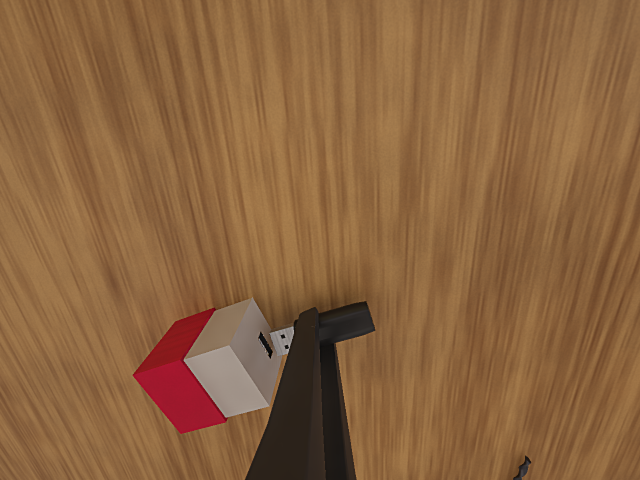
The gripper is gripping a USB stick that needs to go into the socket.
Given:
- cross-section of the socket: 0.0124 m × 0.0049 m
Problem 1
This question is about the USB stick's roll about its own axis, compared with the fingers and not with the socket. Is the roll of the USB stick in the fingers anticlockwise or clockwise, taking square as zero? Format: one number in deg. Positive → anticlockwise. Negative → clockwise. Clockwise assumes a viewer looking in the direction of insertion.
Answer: -13
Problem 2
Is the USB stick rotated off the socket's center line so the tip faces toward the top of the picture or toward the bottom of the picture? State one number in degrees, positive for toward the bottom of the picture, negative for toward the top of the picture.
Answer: -2
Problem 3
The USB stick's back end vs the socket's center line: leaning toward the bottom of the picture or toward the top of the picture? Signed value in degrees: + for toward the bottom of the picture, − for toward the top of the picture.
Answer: 2
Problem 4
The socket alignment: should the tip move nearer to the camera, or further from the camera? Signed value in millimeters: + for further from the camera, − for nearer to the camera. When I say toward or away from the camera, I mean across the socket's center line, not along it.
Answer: 0
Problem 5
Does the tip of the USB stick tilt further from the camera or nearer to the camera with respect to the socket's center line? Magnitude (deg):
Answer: 6 degrees nearer
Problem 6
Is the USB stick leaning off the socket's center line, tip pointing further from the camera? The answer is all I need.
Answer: no
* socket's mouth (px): [265, 345]
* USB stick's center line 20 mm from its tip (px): [315, 331]
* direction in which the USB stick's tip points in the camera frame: [-0.95, 0.30, 0.12]
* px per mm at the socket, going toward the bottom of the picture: 2.2
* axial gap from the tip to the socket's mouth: 5 mm
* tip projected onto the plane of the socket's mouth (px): [265, 345]
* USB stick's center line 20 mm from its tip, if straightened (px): [313, 330]
